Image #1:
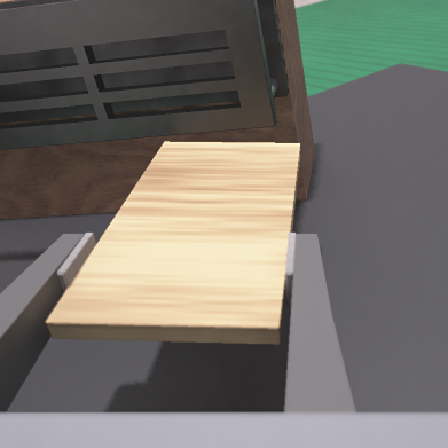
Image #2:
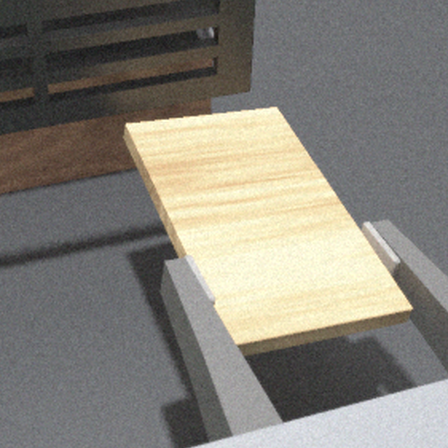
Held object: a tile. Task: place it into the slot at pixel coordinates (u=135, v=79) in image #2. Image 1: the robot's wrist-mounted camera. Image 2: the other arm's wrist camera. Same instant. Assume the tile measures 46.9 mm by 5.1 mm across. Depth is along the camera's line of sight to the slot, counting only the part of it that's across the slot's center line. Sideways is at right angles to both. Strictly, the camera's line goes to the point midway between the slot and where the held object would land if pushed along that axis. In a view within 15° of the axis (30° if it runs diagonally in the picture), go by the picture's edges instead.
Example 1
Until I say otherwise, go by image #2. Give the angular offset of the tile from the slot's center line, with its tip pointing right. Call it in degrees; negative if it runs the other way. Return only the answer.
-1.5

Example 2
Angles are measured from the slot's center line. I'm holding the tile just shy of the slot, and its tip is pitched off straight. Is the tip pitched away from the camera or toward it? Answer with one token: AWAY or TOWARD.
TOWARD

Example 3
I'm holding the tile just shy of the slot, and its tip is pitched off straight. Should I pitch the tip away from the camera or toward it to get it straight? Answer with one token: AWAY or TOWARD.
AWAY

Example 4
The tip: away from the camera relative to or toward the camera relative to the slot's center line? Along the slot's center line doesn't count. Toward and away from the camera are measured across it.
Away

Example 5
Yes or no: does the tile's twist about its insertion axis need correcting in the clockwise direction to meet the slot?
No

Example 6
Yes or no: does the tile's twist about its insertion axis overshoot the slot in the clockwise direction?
Yes

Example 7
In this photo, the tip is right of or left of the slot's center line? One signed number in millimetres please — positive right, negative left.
12
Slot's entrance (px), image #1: x=171, y=105
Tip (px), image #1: x=232, y=148
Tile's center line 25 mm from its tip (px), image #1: x=218, y=188
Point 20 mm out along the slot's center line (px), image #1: x=148, y=128
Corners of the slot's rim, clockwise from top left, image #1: x=102, y=103, x=237, y=90, x=241, y=107, x=108, y=119
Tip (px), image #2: x=201, y=121
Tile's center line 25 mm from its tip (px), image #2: x=234, y=178
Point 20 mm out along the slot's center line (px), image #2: x=154, y=121
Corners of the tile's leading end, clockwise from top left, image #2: x=125, y=123, x=276, y=106, x=273, y=120, x=123, y=137
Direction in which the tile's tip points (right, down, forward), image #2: [-0.33, -0.61, 0.72]
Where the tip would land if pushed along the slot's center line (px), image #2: x=199, y=117
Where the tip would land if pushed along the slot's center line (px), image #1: x=234, y=145

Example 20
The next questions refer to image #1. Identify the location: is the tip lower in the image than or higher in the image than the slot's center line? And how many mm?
Lower, 14 mm

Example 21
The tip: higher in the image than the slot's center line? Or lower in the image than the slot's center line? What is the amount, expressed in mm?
Lower, 14 mm
